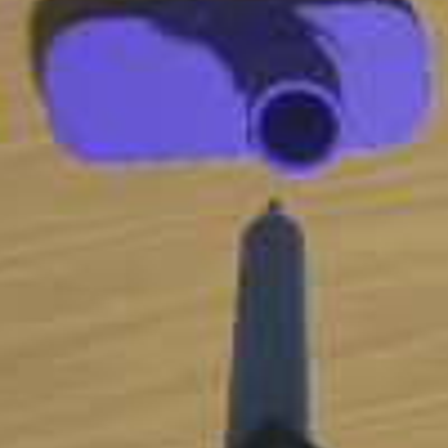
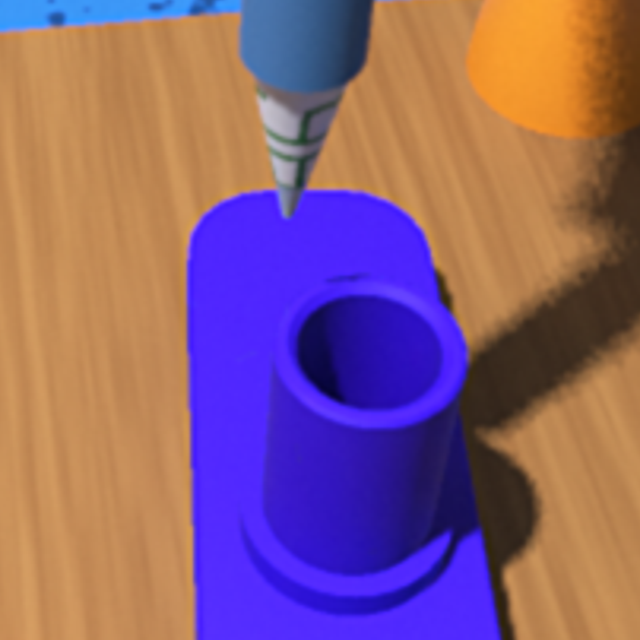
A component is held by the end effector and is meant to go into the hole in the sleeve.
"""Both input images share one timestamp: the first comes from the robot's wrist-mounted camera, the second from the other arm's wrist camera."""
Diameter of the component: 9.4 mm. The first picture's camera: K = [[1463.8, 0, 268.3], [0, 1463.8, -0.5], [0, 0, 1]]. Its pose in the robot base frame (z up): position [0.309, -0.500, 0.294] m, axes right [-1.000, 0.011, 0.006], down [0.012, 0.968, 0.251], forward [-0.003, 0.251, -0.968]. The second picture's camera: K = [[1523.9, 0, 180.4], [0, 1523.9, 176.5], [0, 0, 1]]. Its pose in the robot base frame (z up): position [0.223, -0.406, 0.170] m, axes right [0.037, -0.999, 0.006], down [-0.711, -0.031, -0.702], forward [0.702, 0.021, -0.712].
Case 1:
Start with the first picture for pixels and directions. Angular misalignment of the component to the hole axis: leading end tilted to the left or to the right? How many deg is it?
Right, 1°
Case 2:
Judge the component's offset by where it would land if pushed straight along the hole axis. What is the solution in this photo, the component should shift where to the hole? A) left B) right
B
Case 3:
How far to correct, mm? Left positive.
-4.1 mm
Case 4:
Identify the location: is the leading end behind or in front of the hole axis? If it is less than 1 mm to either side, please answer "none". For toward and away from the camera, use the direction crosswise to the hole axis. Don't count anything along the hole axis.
Behind
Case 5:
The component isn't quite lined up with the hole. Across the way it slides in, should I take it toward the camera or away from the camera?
toward
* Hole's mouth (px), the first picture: (296, 128)
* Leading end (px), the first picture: (274, 199)
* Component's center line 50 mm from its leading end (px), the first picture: (270, 352)
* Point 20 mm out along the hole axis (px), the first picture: (300, 173)
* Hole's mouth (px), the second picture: (370, 344)
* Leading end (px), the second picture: (288, 214)
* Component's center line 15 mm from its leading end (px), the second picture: (301, 73)
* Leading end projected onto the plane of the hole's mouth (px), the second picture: (280, 306)
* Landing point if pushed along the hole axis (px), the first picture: (273, 172)
